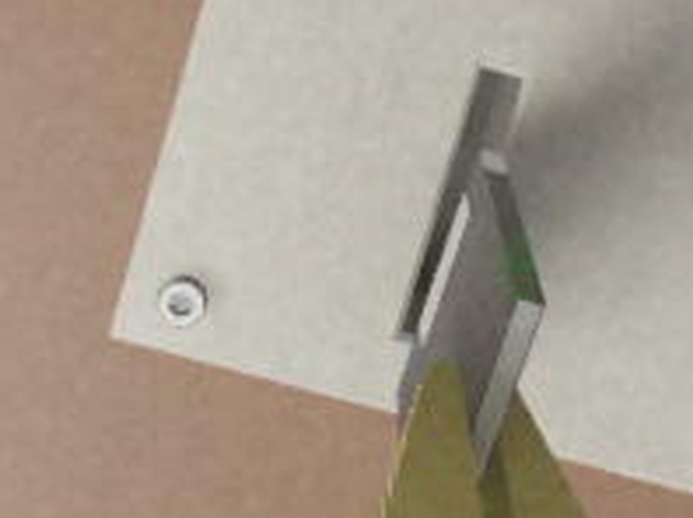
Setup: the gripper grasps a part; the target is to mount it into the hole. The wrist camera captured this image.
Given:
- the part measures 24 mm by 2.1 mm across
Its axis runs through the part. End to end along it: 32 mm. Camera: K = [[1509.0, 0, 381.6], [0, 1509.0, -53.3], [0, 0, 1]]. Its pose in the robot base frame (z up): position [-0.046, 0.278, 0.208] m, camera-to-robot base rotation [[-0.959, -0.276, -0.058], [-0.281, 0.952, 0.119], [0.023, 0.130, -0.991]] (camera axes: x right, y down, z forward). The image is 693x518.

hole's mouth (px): (462, 208)
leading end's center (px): (448, 274)
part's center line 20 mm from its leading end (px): (463, 377)
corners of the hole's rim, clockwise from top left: (482, 68), (524, 80), (442, 345), (400, 334)
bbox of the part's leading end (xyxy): [396, 147, 502, 397]
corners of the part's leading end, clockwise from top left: (479, 147), (502, 154), (418, 397), (396, 390)
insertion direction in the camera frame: [-0.02, -0.13, 0.99]
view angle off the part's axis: 22.8°
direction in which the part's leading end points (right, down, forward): [-0.02, -0.18, 0.98]
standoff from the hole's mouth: 2.9 mm
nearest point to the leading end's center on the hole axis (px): (464, 218)
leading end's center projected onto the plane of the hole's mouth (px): (446, 263)

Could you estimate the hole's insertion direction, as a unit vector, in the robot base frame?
[0.00, 0.00, -1.00]

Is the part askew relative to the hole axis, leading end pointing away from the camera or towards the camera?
towards

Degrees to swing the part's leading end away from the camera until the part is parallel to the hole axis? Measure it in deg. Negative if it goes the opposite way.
2.7

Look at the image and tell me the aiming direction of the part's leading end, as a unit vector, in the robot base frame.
[0.01, -0.05, -1.00]

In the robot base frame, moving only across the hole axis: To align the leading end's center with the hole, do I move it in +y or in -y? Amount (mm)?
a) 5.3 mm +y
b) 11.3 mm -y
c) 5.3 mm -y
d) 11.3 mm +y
c

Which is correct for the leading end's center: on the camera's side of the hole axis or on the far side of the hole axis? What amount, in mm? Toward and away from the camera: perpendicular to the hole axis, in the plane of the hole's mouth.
4.7 mm to the far side
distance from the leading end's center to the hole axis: 5.3 mm
